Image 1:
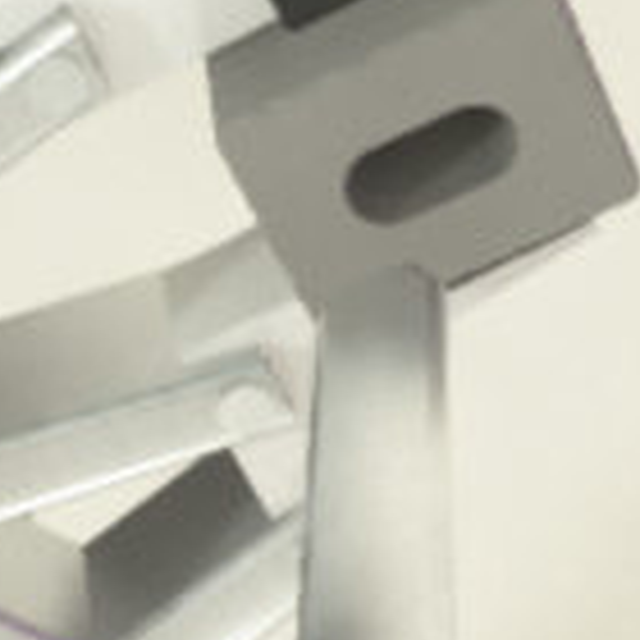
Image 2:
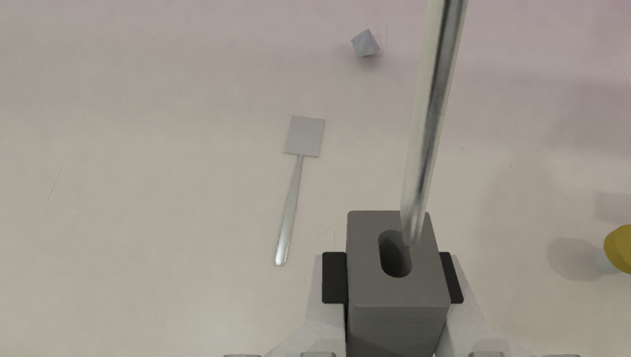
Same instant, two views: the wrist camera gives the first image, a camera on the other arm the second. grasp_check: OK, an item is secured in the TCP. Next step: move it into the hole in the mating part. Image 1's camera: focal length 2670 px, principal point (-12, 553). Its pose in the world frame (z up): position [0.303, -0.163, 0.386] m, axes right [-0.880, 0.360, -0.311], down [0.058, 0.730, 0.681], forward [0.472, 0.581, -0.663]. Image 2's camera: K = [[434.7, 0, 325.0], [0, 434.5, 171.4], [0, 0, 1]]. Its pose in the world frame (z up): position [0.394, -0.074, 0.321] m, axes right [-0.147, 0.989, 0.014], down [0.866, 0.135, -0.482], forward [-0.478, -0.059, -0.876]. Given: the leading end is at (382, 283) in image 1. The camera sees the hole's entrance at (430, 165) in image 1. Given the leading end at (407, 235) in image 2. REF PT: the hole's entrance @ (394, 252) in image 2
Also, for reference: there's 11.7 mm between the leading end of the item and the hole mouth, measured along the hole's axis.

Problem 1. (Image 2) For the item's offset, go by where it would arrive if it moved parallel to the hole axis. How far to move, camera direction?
5 mm away from the camera.
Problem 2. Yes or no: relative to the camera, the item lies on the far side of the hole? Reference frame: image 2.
No
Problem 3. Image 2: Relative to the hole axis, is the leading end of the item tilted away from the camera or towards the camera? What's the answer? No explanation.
Away
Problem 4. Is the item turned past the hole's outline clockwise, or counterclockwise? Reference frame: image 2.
clockwise
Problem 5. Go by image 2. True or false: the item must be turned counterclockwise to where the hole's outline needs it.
True
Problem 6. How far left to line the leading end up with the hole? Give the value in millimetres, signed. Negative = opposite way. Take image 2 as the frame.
2
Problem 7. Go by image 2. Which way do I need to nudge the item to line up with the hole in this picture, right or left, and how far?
Left, 2 mm
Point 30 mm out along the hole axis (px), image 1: (491, 387)
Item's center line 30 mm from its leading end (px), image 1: (377, 539)
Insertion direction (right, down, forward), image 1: [0.01, -0.57, 0.82]
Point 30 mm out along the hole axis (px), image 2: (413, 138)
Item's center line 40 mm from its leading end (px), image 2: (440, 40)
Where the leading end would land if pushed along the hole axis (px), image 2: (400, 273)
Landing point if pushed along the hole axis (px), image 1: (364, 203)
